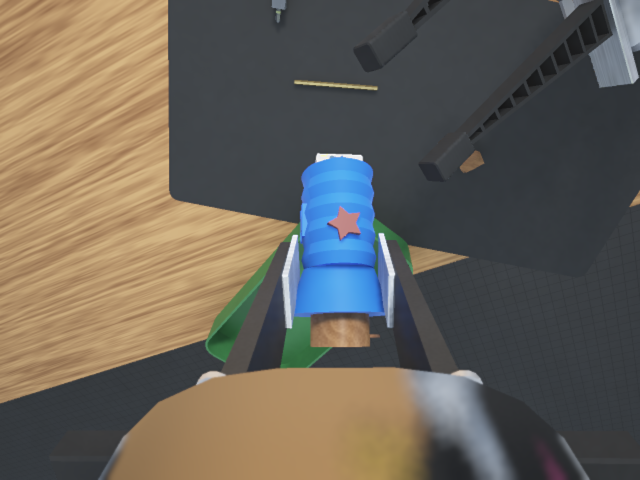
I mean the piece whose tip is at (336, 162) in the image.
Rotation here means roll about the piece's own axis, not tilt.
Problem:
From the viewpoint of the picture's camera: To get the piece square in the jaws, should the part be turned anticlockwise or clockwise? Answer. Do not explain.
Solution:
anticlockwise
